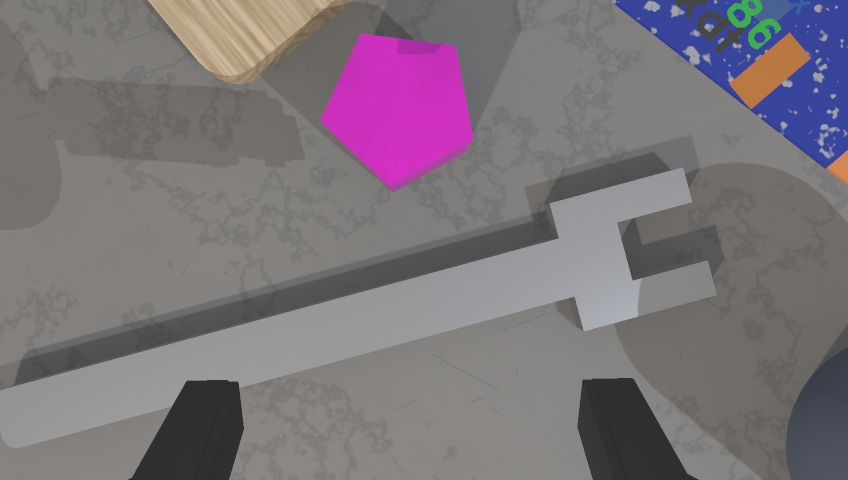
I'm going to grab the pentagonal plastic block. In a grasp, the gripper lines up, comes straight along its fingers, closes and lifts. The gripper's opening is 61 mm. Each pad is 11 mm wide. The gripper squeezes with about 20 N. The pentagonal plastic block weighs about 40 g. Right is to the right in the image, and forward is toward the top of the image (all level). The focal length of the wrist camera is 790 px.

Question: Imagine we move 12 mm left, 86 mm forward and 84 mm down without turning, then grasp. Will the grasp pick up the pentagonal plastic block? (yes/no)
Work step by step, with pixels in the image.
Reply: Open fingertips: (260, 39) and (474, 39)
Their height above the table: 30 mm
Way in: clear.
The fingers overlap it by 10 mm from their tips.
Width at the pads: 29 mm
Once gripped, the pads press on it about 20° from head-on.
Weight: about 40 g
Center of mass: (400, 114)
The pads can hold that.
Answer: yes
